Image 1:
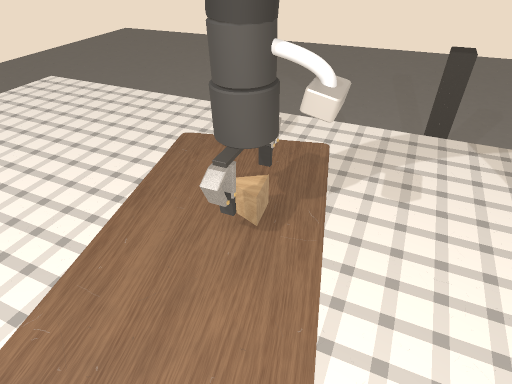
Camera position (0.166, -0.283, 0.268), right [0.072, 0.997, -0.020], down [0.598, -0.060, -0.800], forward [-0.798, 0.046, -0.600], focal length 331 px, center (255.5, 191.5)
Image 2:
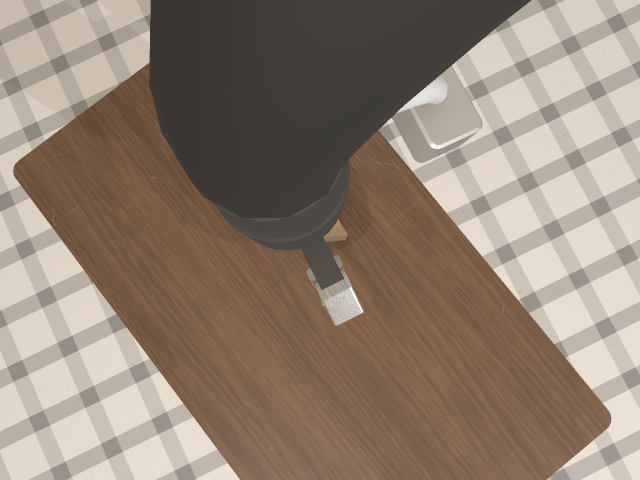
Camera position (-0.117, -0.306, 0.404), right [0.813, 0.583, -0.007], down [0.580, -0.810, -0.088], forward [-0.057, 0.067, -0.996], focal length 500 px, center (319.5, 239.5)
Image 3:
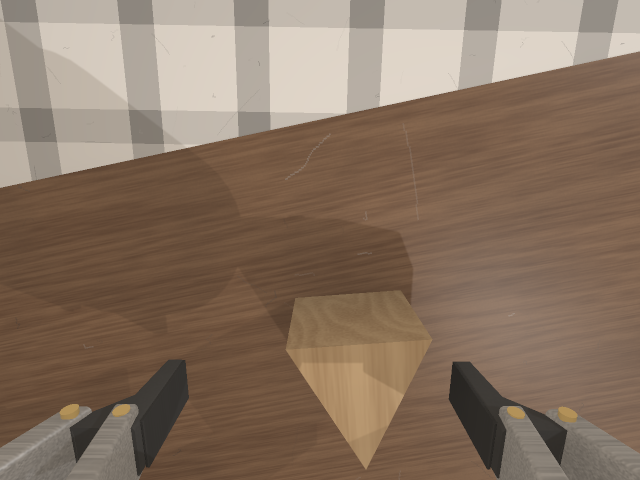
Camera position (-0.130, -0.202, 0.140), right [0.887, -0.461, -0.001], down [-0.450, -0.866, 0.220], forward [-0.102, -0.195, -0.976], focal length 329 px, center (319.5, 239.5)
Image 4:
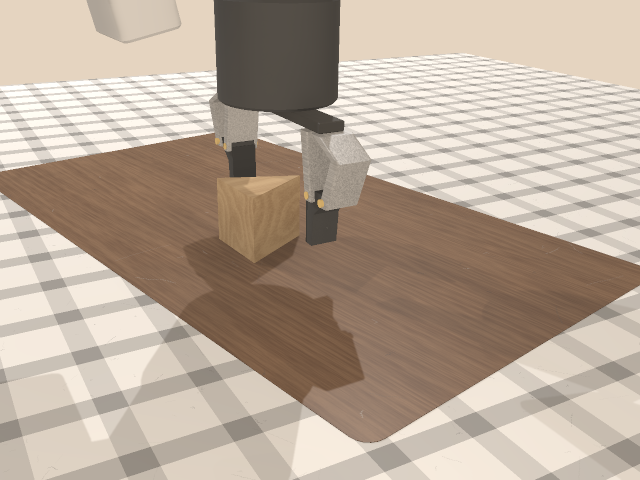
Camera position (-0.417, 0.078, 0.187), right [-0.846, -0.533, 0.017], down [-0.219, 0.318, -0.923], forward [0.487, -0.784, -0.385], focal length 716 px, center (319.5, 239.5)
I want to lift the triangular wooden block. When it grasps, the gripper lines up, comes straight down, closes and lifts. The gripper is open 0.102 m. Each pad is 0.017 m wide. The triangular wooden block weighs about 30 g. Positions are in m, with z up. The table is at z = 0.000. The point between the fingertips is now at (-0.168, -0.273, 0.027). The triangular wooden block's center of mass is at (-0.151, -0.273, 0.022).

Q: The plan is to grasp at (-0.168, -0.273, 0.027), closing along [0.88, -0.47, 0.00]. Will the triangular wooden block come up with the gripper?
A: Yes
